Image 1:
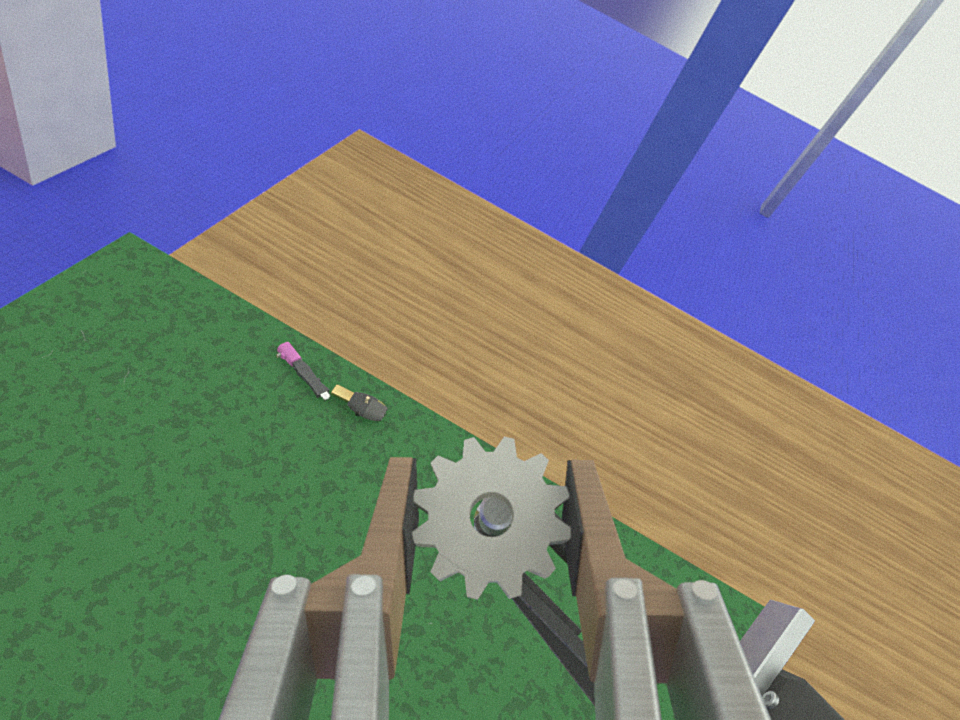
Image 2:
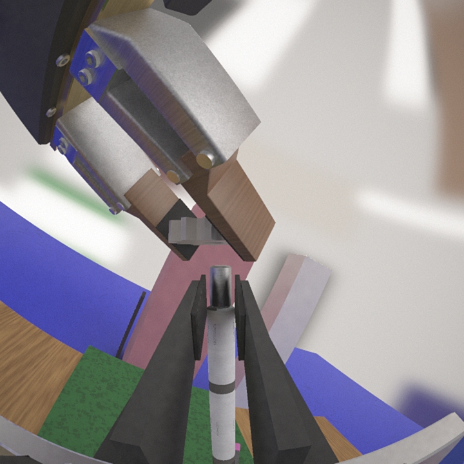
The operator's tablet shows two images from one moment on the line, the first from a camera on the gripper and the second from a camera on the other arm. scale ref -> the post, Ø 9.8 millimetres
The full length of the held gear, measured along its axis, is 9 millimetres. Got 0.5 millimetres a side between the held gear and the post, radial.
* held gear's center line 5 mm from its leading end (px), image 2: (211, 231)
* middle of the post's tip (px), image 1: (497, 510)
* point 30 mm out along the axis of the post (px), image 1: (501, 491)
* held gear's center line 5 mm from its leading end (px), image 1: (491, 516)
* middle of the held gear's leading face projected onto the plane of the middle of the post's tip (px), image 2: (211, 265)
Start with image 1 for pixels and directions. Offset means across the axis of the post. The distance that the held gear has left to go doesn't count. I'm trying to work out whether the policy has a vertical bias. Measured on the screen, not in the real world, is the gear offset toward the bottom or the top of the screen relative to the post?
Bottom
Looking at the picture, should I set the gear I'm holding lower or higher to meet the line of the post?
higher
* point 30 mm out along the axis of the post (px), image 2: (220, 199)
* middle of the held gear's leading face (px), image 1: (490, 519)
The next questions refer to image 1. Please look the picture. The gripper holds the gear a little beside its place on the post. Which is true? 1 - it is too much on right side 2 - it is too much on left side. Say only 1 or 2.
2
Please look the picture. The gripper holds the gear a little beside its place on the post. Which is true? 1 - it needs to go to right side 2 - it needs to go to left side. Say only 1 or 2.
1
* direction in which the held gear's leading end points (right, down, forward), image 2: [0.00, 0.99, -0.11]
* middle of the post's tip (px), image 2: (220, 265)
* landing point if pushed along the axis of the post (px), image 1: (489, 523)
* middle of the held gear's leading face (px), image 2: (211, 242)
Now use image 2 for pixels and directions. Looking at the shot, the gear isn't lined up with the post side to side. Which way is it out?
Left
